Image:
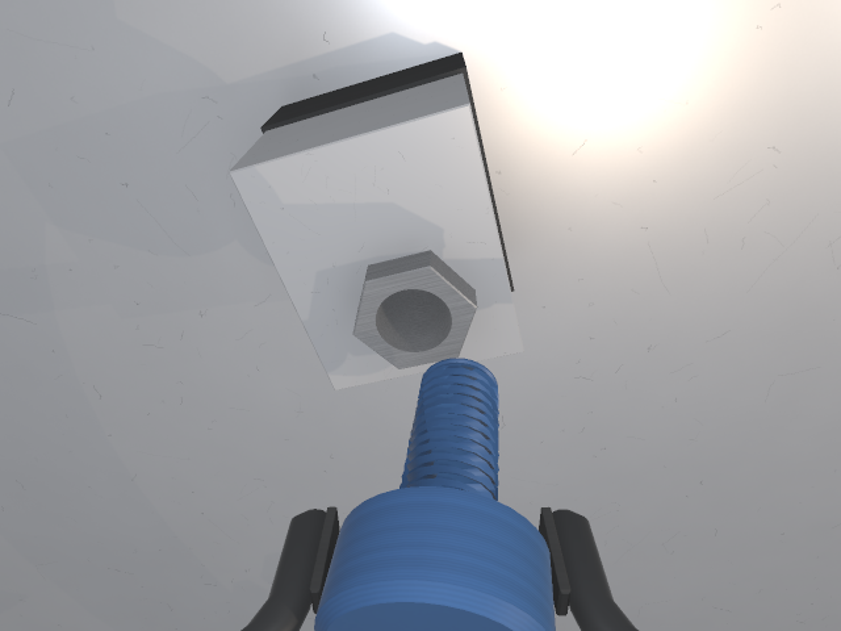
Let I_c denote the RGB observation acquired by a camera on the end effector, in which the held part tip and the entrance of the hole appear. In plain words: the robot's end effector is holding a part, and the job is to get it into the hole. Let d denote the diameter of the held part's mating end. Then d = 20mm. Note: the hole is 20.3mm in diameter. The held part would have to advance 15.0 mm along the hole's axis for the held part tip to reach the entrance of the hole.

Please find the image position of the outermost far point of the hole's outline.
[414, 352]

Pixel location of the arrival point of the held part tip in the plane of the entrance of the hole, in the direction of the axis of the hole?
[457, 350]

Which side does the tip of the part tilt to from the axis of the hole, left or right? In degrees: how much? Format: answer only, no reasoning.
6 deg right

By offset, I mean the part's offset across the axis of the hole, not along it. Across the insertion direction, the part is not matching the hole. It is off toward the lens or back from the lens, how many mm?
Back from the lens, 9.5 mm.

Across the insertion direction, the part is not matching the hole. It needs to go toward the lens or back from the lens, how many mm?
Toward the lens, 9.5 mm.

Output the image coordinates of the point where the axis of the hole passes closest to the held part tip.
[411, 357]

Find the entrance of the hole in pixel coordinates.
[413, 321]

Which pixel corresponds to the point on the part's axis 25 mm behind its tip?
[451, 464]

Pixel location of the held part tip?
[459, 386]

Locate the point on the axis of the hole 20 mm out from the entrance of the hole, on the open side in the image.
[411, 370]
